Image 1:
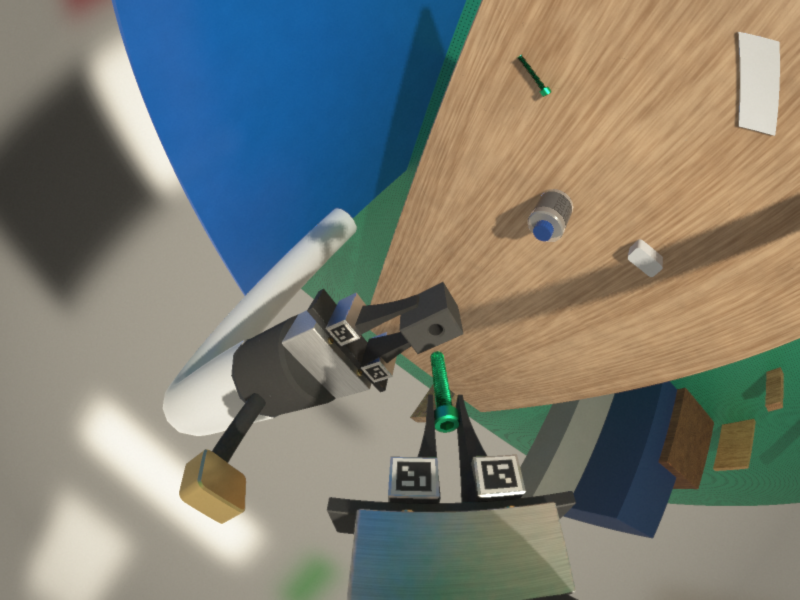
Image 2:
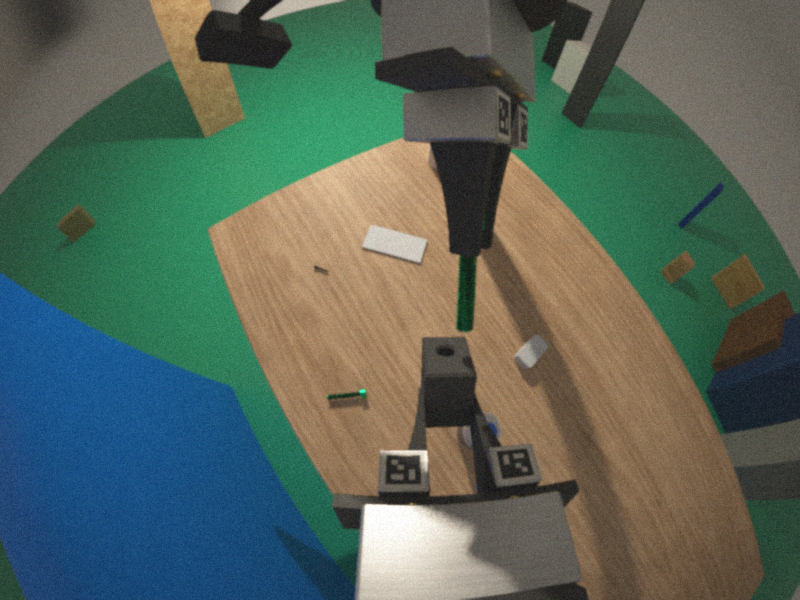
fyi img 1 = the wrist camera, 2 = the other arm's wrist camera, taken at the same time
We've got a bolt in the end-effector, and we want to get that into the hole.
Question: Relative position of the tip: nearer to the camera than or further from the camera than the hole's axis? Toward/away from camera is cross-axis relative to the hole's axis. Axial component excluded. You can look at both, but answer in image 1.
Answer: Further
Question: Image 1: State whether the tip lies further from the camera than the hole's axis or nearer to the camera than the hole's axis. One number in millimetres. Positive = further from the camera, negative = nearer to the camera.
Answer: +7.9
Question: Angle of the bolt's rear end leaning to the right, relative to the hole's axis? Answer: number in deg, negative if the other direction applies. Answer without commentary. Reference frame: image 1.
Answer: +3
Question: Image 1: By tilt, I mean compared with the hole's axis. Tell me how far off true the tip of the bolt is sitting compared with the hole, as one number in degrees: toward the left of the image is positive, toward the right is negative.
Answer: 3°
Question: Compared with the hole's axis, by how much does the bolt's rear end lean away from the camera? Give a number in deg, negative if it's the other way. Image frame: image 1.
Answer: -2
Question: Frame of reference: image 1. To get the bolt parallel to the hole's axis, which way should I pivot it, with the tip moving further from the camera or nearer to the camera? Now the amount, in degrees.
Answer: Nearer, 2 degrees
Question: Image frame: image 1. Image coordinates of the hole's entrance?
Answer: [435, 330]
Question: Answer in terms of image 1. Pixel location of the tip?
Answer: [436, 356]
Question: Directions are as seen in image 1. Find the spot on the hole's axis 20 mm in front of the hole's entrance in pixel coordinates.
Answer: [437, 353]
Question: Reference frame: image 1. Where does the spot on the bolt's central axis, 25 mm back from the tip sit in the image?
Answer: [441, 386]
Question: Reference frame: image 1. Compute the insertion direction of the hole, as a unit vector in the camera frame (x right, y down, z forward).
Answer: [0.02, -0.51, 0.86]
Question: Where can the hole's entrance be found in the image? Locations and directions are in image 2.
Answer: [445, 350]
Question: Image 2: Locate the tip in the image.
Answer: [464, 328]
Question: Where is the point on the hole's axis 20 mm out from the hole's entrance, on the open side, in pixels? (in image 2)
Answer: [448, 311]
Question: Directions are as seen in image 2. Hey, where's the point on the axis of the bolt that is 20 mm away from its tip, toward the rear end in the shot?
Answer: [466, 285]
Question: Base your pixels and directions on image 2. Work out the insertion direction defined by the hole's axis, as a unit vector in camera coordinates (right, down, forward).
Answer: [0.00, 0.91, 0.41]
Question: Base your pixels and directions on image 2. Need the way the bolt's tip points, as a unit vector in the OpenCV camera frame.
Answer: [0.02, 0.93, 0.35]
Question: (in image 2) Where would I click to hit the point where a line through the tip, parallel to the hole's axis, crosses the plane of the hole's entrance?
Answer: [461, 354]
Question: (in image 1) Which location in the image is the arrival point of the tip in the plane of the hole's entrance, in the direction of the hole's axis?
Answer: [435, 341]
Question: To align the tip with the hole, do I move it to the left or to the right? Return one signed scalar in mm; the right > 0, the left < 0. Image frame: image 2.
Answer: -7.5
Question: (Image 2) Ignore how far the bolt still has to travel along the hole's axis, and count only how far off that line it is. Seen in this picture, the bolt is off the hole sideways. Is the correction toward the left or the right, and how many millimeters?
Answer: Toward the left, 7.5 mm
